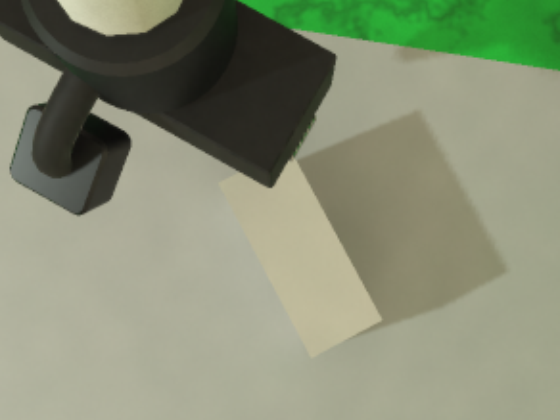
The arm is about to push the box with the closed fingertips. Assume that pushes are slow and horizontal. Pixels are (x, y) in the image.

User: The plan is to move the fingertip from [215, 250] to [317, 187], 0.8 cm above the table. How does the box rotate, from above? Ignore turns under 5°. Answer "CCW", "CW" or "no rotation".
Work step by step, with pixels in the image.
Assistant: In the image, it goes mostly right.
The center of mass is at [299, 254].
The push's line passes above the center of mass.
Pushing right, above the center of mass, turns it clockwise.
Answer: CW
